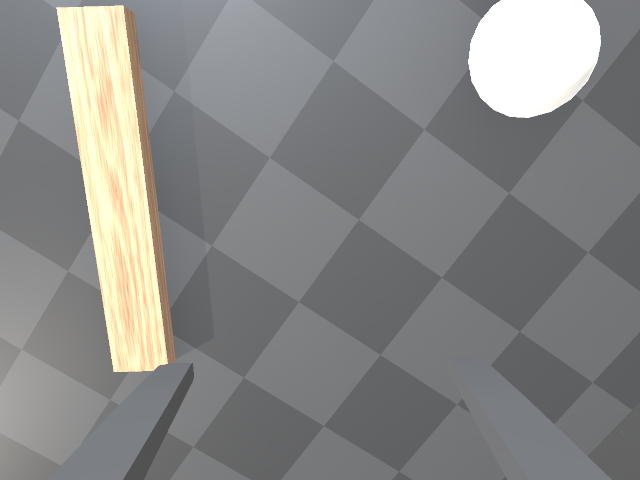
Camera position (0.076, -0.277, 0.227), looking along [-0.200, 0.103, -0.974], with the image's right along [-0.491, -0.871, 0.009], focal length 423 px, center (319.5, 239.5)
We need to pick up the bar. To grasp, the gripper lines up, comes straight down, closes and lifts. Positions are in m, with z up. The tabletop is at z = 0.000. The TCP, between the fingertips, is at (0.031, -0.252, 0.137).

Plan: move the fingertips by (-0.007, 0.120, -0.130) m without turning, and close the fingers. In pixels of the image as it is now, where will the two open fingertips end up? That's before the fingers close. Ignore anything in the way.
(87, 353) and (193, 350)

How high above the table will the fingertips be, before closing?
0.007 m

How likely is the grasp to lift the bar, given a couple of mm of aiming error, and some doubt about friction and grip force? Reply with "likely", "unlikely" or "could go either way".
likely

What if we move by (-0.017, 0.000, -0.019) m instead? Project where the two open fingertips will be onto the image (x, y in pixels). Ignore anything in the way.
(245, 380) and (453, 375)
